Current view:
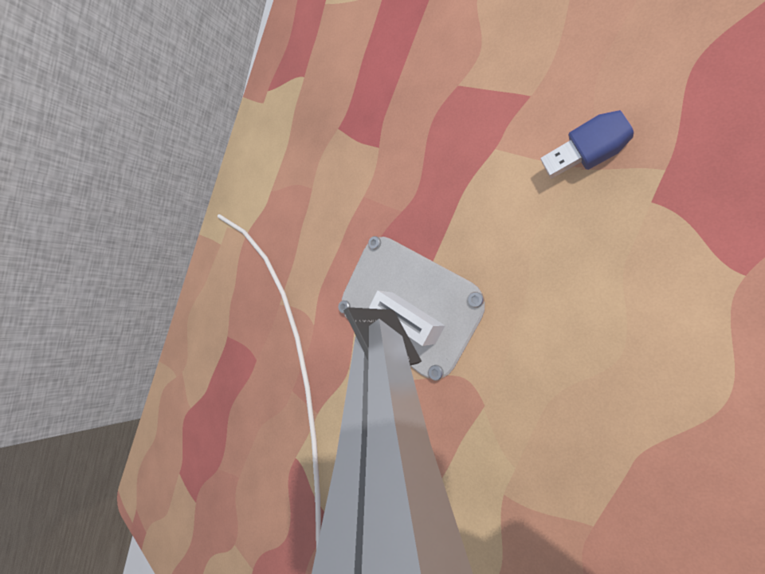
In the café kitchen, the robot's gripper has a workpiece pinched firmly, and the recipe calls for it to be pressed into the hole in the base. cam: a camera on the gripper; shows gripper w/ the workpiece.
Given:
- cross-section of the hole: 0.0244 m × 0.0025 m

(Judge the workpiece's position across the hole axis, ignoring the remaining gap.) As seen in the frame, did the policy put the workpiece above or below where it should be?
Below
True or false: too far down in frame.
True
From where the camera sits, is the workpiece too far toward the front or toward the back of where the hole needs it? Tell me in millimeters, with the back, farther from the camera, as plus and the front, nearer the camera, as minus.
-7.9 mm
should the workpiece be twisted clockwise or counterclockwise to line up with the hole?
counterclockwise
